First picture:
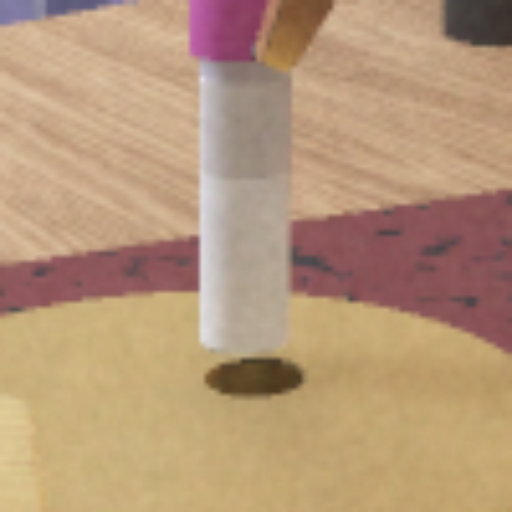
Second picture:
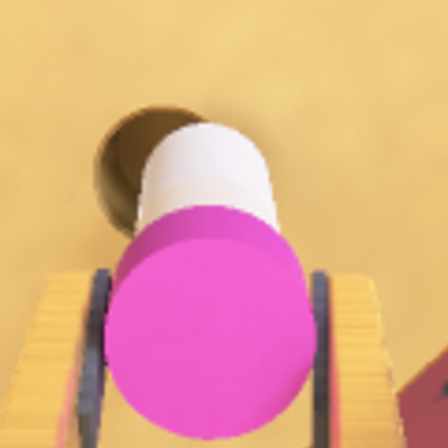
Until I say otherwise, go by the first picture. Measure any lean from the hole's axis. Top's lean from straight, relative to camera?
4° away from the camera.
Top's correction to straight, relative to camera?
4° toward the camera.
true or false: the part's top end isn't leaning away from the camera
false
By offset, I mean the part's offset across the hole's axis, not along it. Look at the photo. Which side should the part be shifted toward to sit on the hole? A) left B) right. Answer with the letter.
B
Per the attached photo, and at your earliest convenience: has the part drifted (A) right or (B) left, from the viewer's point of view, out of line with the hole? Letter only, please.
B
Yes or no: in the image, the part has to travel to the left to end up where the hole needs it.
No
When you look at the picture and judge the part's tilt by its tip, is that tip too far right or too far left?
The tip is too far left.
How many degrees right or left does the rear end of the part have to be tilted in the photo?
2° left.
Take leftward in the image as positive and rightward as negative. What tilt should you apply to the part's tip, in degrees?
-2°
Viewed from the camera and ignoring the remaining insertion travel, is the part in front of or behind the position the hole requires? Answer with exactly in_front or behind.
behind
